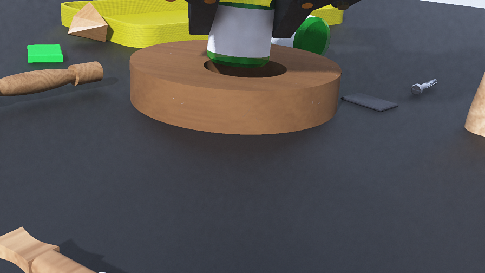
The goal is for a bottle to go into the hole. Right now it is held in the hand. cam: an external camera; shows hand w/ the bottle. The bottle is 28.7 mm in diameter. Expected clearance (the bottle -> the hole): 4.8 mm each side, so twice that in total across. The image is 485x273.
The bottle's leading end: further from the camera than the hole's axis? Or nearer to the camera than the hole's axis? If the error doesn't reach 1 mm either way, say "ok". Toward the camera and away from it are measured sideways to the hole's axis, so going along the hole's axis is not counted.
further
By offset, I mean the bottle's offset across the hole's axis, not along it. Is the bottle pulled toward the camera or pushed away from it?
pushed
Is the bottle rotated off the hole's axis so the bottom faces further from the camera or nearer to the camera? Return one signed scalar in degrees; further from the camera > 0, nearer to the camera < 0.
-4
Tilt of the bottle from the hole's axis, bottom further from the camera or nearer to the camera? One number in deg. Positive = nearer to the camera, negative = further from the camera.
4
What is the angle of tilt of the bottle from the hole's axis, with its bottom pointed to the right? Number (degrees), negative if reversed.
-2
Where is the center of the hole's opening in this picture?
[245, 66]
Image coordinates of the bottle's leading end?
[237, 62]
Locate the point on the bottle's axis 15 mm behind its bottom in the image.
[240, 29]
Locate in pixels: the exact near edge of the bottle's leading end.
[237, 66]
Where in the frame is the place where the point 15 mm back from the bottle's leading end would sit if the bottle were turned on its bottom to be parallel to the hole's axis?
[239, 29]
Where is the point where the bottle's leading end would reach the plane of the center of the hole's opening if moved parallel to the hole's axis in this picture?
[237, 64]
